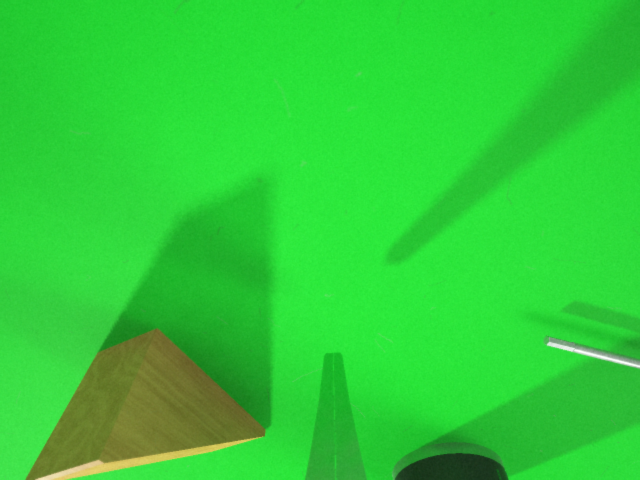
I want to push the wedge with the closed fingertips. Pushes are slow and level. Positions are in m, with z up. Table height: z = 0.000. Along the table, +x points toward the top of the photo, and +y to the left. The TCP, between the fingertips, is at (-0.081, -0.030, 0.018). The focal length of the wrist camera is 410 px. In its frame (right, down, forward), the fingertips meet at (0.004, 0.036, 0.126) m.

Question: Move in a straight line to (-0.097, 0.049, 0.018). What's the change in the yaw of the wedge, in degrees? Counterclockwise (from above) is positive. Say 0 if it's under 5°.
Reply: 33

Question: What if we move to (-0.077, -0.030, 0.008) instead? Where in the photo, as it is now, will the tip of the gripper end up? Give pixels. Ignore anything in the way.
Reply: (332, 322)
